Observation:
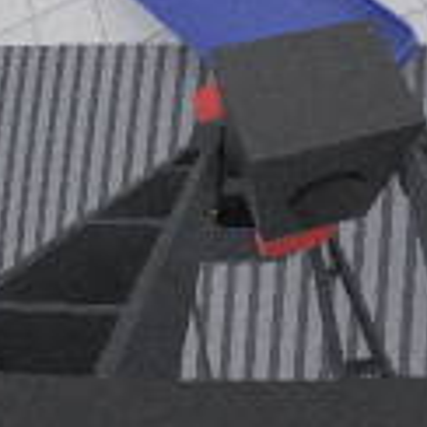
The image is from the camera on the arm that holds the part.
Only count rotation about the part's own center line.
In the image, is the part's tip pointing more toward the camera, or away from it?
Away
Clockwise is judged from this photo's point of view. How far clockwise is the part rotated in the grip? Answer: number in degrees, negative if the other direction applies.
-19.0
